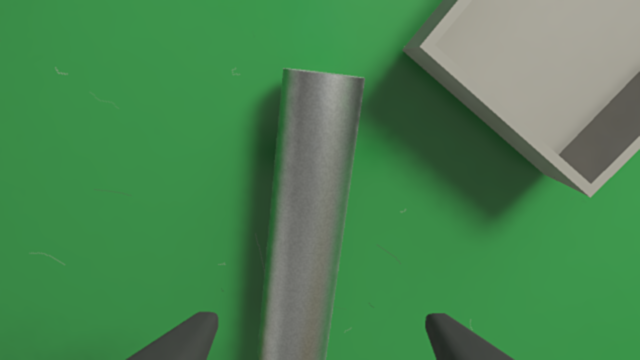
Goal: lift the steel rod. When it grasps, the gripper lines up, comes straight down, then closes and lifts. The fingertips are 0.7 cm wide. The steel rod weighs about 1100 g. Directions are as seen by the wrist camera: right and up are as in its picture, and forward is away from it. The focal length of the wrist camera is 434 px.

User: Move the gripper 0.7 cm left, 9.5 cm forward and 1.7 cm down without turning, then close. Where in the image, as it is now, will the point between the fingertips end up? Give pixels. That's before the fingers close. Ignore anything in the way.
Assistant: (307, 295)

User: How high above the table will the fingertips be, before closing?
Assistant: 1.4 cm

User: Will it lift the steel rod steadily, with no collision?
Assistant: No.

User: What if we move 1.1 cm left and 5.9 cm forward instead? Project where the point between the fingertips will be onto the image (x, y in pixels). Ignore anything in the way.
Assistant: (294, 277)

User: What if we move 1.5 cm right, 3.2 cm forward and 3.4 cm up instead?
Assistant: (362, 200)

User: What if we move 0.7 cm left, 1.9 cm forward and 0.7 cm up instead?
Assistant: (299, 280)

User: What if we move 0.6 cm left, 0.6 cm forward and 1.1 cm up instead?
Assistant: (303, 279)

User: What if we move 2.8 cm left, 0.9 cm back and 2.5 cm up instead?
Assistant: (216, 238)

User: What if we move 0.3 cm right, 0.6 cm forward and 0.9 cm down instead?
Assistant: (331, 344)

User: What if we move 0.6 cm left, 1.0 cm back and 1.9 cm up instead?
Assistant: (299, 263)

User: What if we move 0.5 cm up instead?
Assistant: (321, 305)
